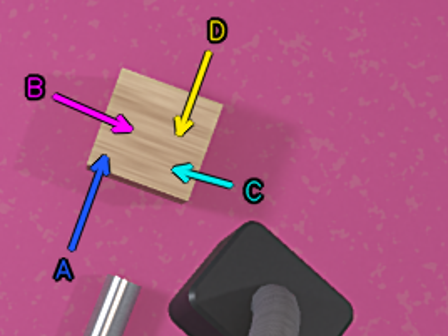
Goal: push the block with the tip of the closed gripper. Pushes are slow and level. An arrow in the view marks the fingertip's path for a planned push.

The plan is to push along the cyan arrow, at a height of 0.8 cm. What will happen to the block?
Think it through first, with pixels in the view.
The push goes from (230, 185) to (175, 169).
In the view, it goes mostly left.
The center of mass is at (152, 137).
The push's line passes below the center of mass.
Pushing left, below the center of mass, turns it clockwise.
Answer: It slides, and turns clockwise by about 20° (seen from above).
